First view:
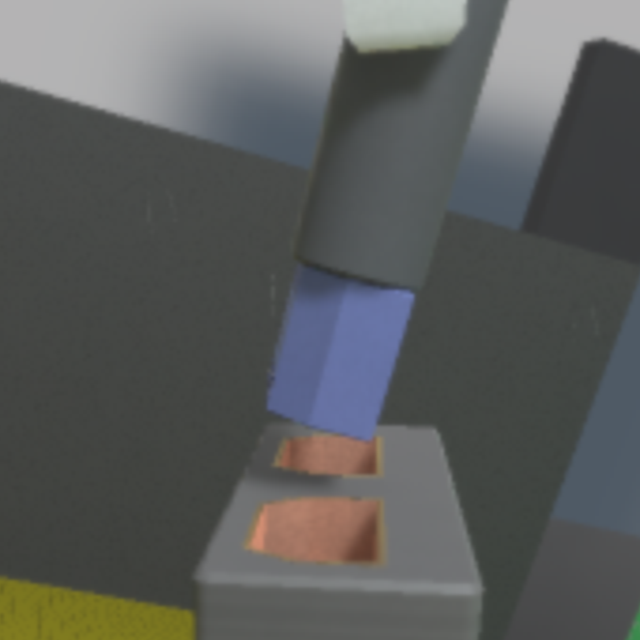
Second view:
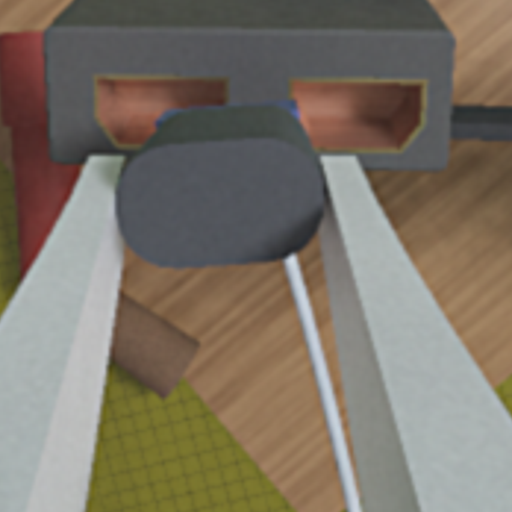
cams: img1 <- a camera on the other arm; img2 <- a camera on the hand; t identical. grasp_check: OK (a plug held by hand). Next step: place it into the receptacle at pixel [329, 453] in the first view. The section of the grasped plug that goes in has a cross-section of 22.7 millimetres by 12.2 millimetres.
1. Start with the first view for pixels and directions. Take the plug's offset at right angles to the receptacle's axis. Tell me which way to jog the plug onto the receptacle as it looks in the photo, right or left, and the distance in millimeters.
Right, 2.2 millimeters

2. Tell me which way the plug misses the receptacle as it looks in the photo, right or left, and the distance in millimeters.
Left, 2.2 millimeters

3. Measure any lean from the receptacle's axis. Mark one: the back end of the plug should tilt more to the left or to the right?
left

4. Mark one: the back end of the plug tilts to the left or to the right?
right

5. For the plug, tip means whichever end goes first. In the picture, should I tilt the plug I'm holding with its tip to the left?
No

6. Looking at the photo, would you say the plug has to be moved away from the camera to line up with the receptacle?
Yes

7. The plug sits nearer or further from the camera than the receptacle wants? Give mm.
Nearer, 13.4 mm.

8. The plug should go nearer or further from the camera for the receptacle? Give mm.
Further, 13.4 mm.
